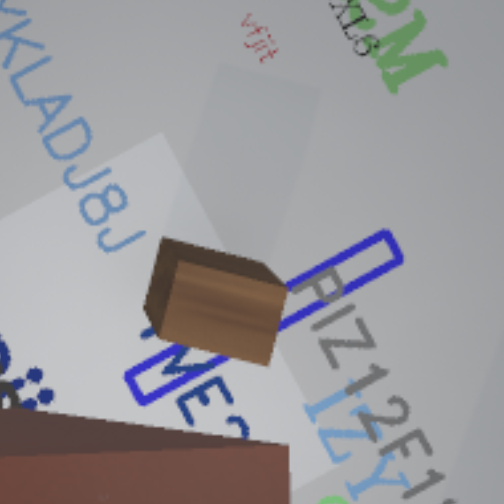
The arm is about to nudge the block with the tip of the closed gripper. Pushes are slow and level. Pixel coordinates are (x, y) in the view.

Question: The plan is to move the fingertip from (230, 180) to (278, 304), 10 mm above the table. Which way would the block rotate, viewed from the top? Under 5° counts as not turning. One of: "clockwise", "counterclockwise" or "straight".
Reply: clockwise

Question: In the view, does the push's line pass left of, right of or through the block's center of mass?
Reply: Right of it
